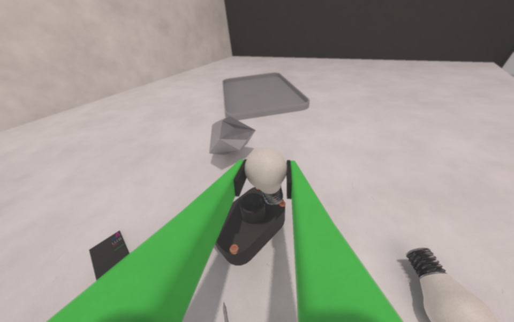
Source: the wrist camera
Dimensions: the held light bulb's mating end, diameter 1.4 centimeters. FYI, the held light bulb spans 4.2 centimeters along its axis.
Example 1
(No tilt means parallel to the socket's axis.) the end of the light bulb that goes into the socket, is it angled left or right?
right

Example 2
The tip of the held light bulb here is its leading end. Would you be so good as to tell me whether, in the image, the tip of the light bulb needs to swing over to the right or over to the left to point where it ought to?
It needs to swing 9° over to the left.

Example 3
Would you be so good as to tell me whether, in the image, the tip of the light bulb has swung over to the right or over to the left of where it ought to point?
It has swung 9° over to the right.

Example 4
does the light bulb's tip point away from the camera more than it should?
yes

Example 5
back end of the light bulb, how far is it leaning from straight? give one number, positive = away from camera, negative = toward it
-4°

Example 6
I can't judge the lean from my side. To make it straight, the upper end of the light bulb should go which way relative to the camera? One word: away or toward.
away

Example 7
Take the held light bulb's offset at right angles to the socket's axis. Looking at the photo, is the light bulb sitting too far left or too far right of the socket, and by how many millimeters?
Too far right, 15.8 mm

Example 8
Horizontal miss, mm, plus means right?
15.8 mm

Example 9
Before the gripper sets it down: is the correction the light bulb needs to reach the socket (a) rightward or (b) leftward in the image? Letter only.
b

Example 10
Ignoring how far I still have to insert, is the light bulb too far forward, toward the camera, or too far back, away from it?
It's too far back.
